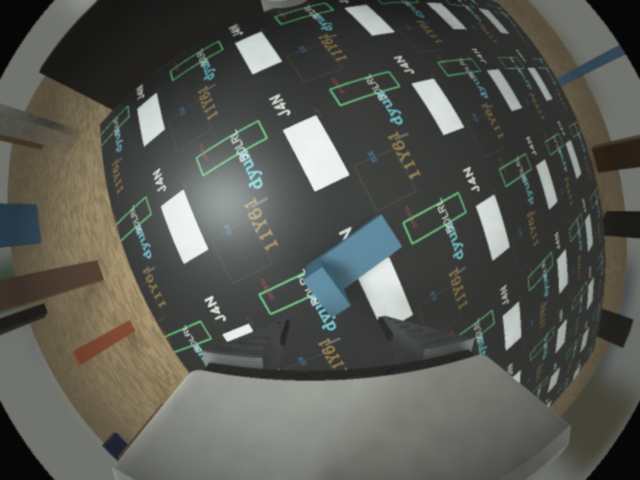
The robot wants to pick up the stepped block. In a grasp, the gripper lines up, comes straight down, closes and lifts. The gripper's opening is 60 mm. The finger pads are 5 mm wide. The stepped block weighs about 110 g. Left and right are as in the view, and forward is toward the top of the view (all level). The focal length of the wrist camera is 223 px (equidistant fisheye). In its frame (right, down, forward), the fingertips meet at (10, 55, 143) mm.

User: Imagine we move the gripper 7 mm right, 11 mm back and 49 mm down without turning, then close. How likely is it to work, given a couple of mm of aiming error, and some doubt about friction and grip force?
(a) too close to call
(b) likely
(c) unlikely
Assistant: c
